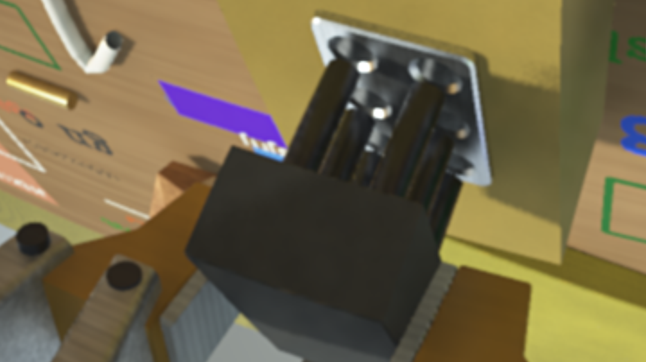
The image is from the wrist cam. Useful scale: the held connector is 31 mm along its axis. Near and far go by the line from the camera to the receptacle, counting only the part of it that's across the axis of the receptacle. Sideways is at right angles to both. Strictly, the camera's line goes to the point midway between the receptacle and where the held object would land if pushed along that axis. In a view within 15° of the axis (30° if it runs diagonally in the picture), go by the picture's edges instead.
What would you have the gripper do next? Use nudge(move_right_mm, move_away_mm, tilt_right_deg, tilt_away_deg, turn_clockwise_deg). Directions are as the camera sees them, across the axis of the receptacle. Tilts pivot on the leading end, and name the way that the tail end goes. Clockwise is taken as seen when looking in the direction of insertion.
nudge(-0.1, 0.3, 0, 0, 0)
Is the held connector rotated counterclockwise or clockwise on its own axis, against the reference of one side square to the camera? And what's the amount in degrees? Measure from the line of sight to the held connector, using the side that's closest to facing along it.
counterclockwise, 19°
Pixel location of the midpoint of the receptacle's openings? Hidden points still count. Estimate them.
(405, 112)
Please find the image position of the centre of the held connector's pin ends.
(399, 128)
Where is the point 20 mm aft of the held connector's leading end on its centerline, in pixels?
(348, 259)
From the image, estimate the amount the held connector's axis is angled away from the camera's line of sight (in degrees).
65°
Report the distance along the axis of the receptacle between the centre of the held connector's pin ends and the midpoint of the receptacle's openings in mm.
2.7 mm
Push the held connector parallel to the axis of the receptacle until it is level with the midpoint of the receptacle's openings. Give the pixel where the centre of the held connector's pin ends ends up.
(406, 112)
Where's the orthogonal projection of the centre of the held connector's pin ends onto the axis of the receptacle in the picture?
(398, 129)
